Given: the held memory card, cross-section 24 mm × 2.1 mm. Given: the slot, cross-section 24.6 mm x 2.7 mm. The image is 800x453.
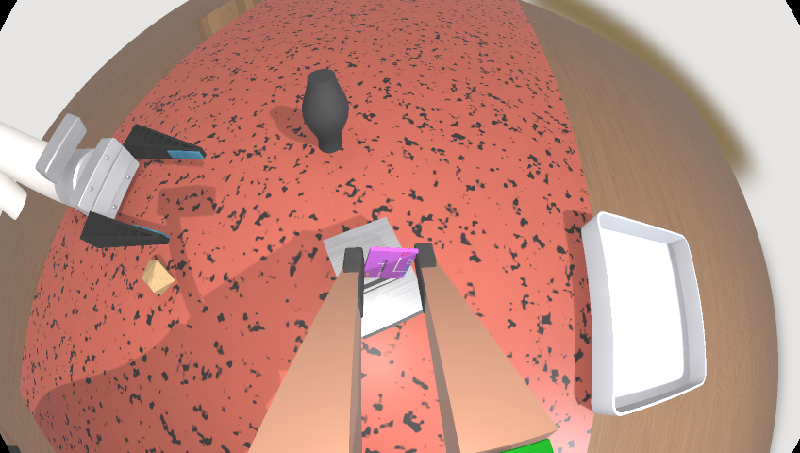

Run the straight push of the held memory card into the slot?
Not yet. Swing the held memory card's top 9° to the left and 8° nearer to the camera, pivoting on its bottom. Roll it 21° anticlockwise, as seen from its top. Then slide it straight in.
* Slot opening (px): [381, 279]
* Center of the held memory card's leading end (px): [382, 276]
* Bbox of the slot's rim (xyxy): [362, 270, 401, 289]
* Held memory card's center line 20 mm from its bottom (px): [389, 260]
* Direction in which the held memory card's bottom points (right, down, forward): [-0.25, 0.55, 0.80]
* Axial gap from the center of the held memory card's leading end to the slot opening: 7 mm
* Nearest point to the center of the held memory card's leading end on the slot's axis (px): [382, 276]
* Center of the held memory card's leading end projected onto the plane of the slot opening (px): [381, 279]
